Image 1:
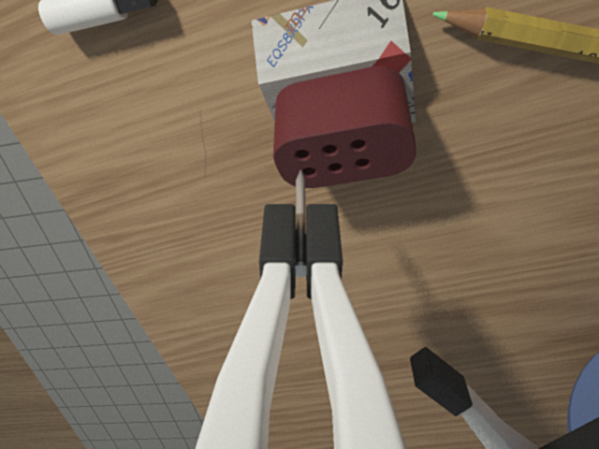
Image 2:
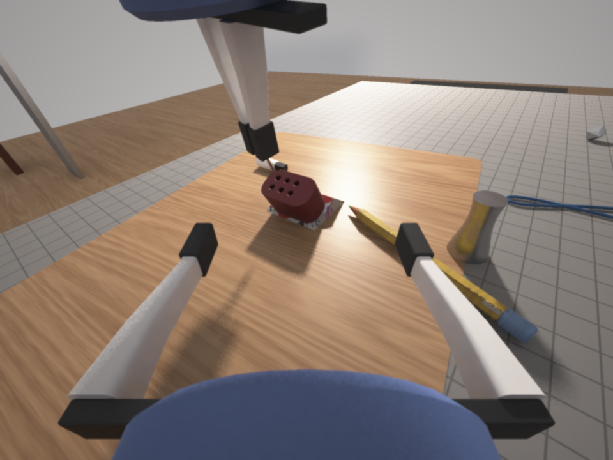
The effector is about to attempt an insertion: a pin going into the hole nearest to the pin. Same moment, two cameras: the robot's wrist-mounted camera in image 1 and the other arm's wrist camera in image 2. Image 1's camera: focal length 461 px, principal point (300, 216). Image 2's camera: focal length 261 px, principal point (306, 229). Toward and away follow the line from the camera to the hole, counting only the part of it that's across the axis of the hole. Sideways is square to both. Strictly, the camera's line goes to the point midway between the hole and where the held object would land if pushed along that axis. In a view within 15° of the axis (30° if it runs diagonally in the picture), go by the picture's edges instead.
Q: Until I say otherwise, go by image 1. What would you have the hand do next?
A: Swing the pin's rear end 4° away from the camera, pivoting on its tip. Then slide it straight in.
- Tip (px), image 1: (300, 170)
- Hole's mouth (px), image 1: (302, 155)
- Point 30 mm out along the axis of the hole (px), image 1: (302, 234)
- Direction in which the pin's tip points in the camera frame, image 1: [0.00, -0.79, 0.61]
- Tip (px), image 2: (274, 171)
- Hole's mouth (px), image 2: (278, 177)
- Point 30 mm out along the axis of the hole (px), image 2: (260, 150)
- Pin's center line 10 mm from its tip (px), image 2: (269, 162)
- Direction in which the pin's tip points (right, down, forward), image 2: [0.27, 0.50, 0.82]
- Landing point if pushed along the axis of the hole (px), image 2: (277, 177)
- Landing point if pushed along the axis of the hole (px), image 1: (300, 154)
